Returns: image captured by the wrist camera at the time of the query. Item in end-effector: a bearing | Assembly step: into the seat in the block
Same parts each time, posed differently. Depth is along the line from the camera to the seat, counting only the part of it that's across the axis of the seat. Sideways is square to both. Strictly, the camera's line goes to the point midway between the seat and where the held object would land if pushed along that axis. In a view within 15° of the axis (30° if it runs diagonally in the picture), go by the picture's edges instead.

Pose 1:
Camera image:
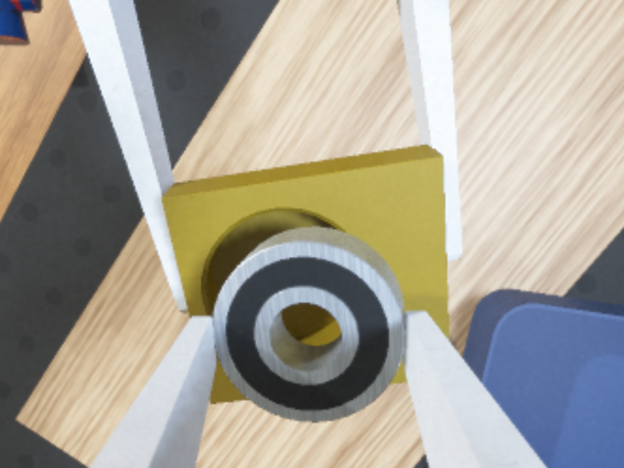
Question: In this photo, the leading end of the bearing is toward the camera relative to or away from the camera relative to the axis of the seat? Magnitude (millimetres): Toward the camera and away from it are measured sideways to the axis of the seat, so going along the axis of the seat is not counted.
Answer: Toward, 1 mm
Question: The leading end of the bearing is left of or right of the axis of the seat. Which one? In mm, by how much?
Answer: Right, 7 mm

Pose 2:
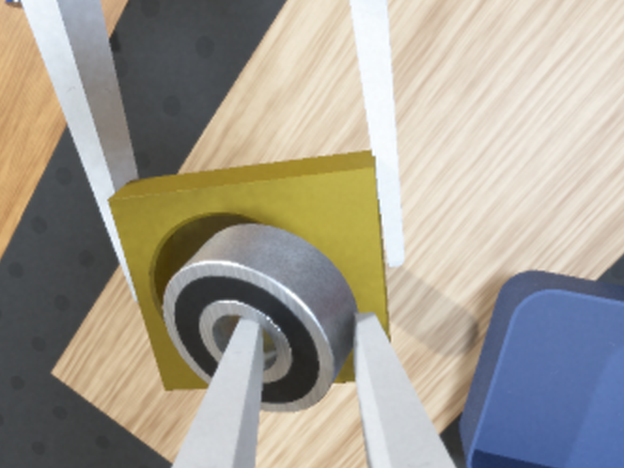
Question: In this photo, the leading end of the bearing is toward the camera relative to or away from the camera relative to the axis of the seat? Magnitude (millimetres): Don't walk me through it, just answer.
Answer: Toward, 13 mm
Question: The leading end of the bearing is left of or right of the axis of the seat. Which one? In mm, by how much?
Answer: Right, 12 mm

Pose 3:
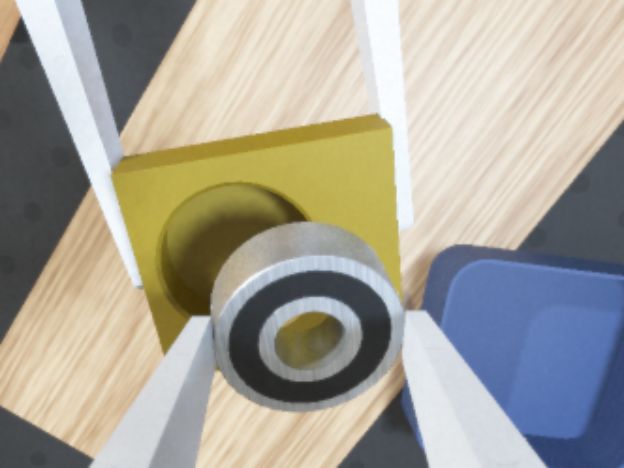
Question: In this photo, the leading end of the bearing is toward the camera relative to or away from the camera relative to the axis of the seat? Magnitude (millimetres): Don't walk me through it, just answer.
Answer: Away, 1 mm
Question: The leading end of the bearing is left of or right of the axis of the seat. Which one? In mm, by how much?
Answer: Right, 14 mm

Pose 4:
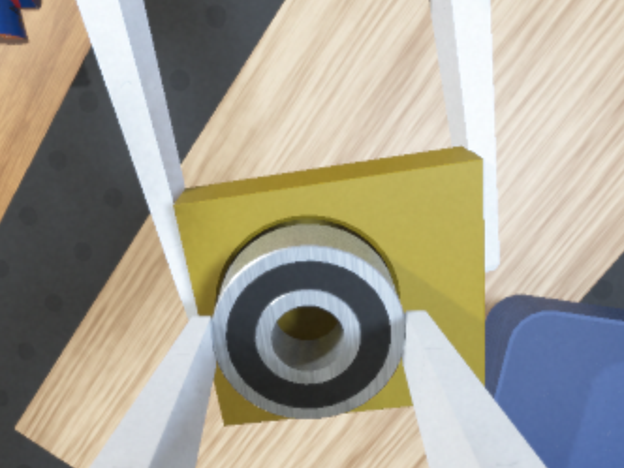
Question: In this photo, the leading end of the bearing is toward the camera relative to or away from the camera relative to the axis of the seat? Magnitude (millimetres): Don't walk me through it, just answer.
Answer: 0 mm
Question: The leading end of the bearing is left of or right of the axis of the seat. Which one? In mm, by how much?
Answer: 0 mm

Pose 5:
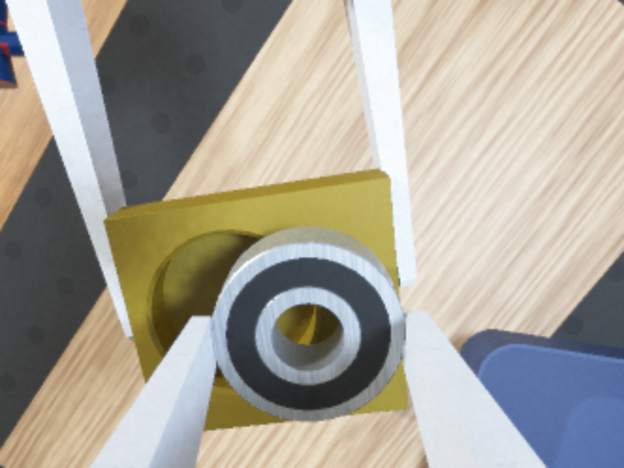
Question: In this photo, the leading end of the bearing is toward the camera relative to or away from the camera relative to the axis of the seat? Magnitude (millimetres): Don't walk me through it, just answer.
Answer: Toward, 7 mm
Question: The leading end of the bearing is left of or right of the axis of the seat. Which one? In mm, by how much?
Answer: Right, 18 mm

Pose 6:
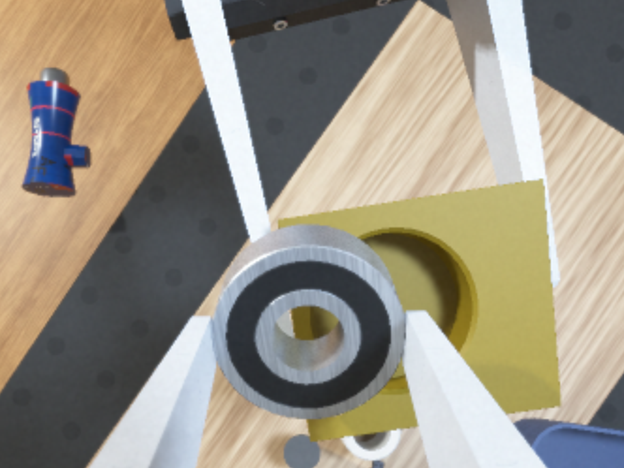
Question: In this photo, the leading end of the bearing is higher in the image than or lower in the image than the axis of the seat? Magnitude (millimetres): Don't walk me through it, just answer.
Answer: Higher, 2 mm
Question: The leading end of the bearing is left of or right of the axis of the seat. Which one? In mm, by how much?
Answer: Left, 24 mm

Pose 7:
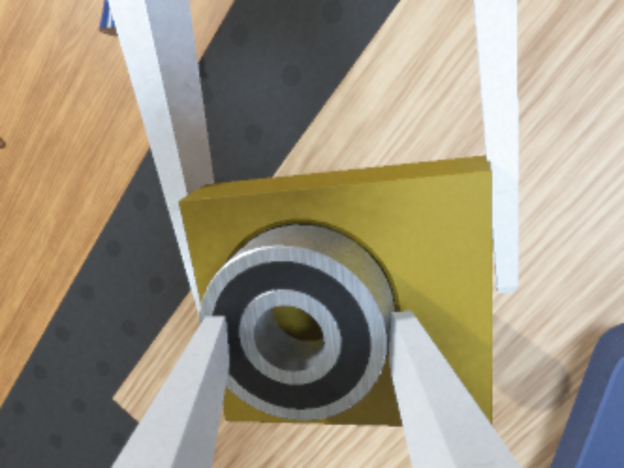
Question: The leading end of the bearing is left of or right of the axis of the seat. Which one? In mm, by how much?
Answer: 0 mm

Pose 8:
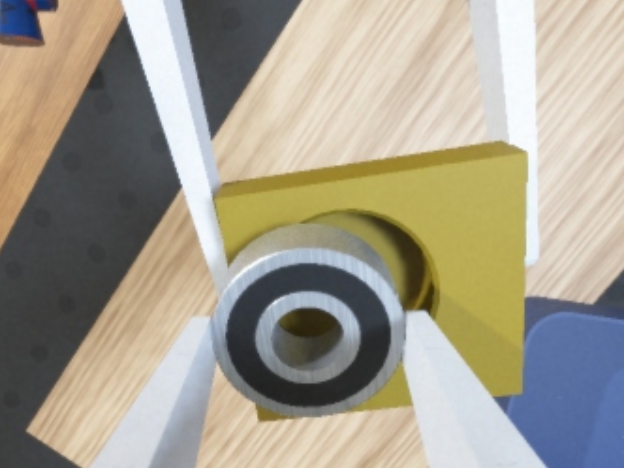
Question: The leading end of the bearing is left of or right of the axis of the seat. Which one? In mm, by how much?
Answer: Left, 9 mm
